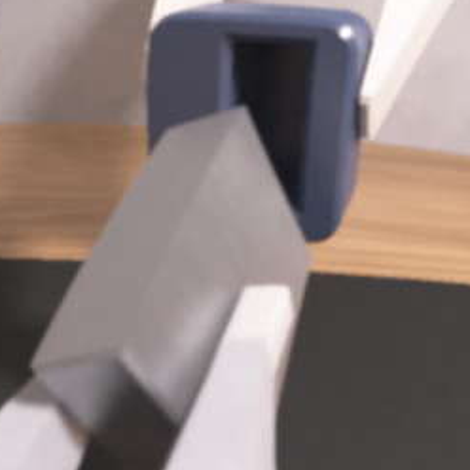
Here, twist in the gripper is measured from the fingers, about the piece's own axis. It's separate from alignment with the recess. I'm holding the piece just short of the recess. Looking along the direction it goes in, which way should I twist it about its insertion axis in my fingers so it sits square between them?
Clockwise
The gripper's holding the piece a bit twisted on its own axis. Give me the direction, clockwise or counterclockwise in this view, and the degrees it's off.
Counterclockwise, 13°
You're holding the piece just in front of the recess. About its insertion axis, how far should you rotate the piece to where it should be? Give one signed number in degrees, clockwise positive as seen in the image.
+21°
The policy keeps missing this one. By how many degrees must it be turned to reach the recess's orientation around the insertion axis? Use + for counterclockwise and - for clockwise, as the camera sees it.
-21°
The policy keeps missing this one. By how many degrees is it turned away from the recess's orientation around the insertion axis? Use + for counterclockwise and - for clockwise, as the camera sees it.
21°
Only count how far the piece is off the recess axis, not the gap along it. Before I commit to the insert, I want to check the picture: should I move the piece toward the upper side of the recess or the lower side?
Move it toward the upper side in the picture.
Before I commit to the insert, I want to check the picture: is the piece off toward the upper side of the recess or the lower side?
It's off toward the lower side in the picture.
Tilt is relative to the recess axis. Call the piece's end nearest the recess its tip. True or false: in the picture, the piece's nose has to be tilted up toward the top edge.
False
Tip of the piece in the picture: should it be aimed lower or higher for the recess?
lower
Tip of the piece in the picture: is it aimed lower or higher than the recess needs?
higher
